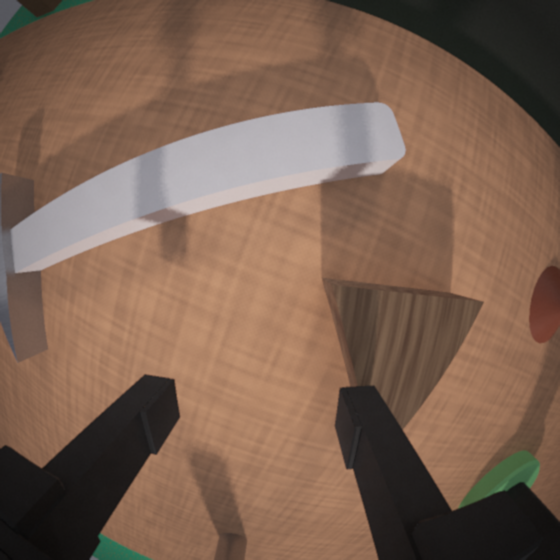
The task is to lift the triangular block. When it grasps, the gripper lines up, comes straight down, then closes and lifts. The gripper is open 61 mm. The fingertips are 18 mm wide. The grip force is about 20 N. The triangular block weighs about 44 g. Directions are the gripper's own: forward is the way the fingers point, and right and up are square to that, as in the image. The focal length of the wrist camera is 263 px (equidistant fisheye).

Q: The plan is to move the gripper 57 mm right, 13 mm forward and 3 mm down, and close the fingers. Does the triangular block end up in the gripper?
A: Yes.

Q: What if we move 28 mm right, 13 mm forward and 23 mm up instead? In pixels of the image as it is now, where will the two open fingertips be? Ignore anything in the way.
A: (251, 339) and (401, 339)

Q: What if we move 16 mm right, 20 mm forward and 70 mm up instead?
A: (226, 217) and (376, 221)

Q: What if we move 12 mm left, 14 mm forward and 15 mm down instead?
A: (169, 406) and (300, 418)

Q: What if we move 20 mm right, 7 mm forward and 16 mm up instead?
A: (229, 358) and (387, 359)
